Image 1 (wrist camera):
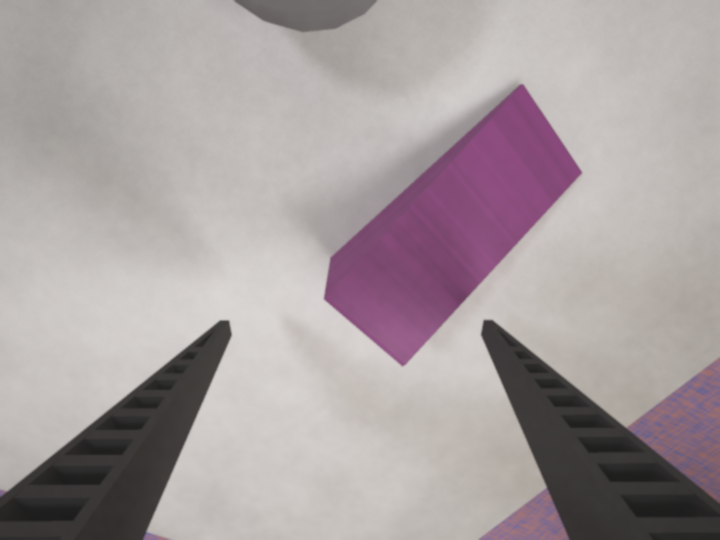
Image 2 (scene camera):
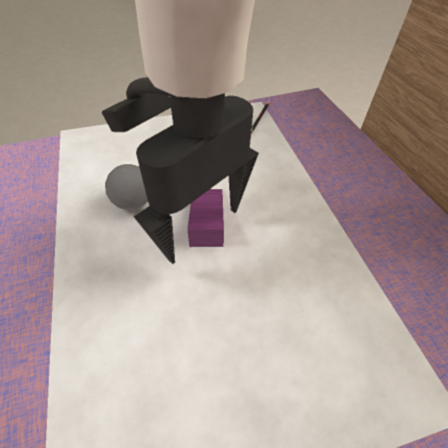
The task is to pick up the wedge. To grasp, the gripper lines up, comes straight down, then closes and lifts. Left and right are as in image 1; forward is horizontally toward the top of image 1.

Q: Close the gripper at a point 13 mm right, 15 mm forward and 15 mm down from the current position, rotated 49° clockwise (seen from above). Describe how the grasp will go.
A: It's held firmly, and lifts cleanly.
